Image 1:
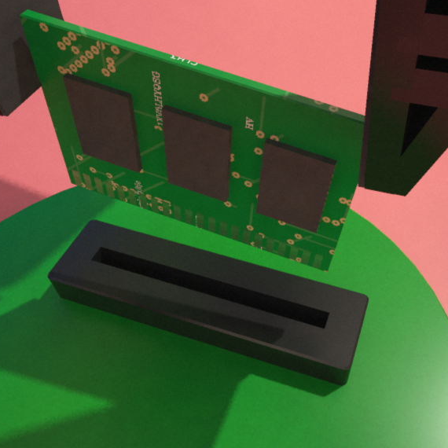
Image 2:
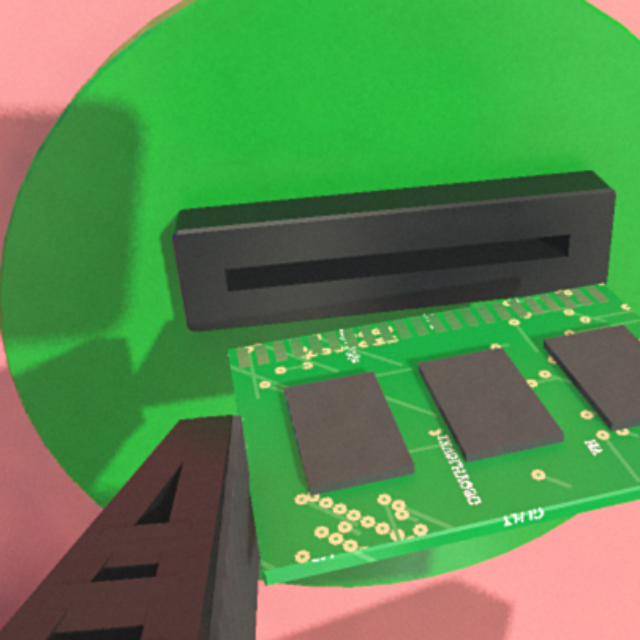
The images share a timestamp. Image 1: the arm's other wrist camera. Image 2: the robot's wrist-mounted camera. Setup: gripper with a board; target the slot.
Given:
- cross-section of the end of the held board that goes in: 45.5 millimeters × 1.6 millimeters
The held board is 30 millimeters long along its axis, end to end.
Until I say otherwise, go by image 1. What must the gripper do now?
Tilt the board's rear end 6 degrees left and 4 degrees away from the camera, pivoting on its leading end. Move the board 1 mm toward the camera. Then push it straight in.
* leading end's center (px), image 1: (198, 224)
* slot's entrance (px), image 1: (206, 285)
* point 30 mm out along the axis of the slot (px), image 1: (182, 168)
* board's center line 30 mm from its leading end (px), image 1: (194, 67)
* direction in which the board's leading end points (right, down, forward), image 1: [-0.13, 0.61, 0.78]
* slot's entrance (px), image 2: (400, 262)
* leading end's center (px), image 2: (423, 319)
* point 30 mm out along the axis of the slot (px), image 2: (451, 405)
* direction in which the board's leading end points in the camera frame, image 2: [-0.22, -0.40, 0.89]
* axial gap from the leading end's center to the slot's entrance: 16 mm
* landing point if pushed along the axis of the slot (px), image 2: (399, 254)
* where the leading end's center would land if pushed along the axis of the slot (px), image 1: (208, 279)
